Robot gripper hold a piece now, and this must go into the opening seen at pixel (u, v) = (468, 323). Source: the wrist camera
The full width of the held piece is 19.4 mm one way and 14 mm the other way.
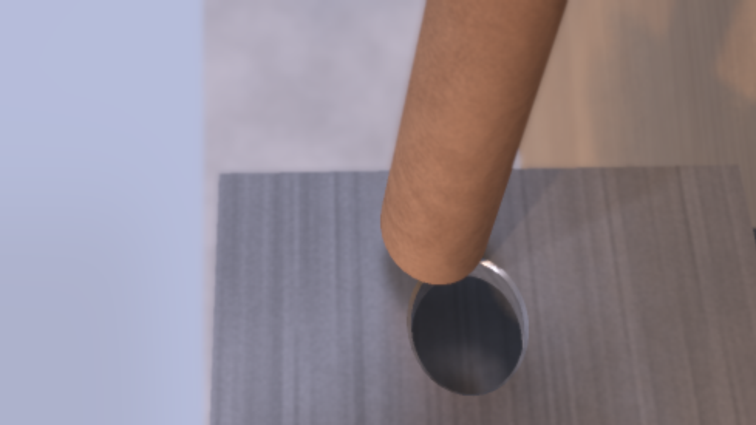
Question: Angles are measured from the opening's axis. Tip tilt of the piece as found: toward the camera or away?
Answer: As found, the tip is tilted 6° toward the camera.
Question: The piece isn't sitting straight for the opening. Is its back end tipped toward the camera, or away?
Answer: Away
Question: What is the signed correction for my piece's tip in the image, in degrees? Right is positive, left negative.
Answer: 9°
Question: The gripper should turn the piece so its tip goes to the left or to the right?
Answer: So the tip goes to the right.
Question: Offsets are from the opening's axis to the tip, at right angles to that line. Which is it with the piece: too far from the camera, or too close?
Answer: Too far from the camera, 12.5 mm.
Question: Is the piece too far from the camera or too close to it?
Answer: Too far from the camera, by 12.5 mm.
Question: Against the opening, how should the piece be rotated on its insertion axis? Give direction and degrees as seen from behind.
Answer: Anticlockwise 5°
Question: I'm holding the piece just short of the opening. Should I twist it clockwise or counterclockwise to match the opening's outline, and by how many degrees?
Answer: Counterclockwise, 5 degrees.
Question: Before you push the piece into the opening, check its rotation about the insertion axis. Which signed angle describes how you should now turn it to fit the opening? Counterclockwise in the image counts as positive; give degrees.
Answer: +5°
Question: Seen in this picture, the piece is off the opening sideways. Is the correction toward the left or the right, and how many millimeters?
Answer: Toward the right, 4.8 mm
